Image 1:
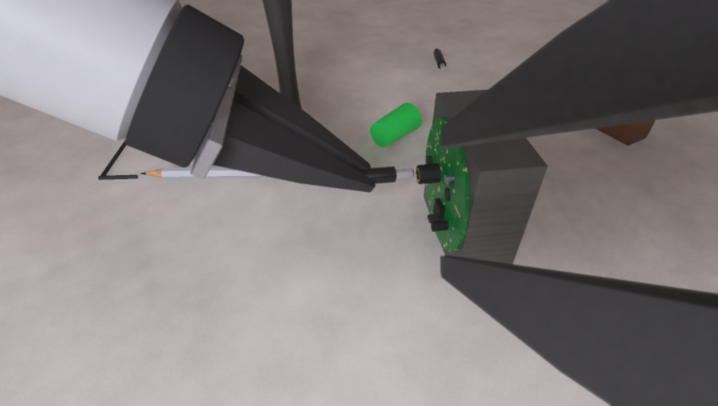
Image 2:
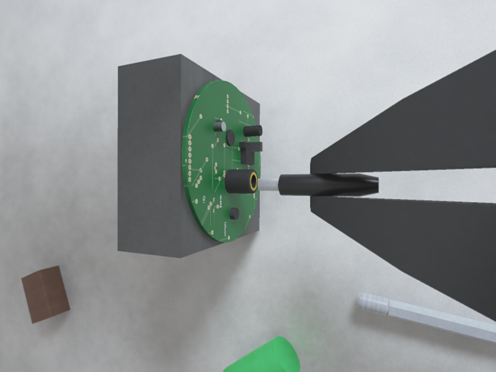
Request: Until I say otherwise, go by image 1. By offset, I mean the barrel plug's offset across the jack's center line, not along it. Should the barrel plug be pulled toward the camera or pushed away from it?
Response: pulled
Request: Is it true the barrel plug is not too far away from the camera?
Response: No
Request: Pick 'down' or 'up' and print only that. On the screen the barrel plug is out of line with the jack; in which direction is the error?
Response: up
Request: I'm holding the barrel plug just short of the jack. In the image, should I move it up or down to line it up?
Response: down
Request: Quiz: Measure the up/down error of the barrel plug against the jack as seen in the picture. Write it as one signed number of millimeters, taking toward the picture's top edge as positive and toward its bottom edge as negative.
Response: +1 mm
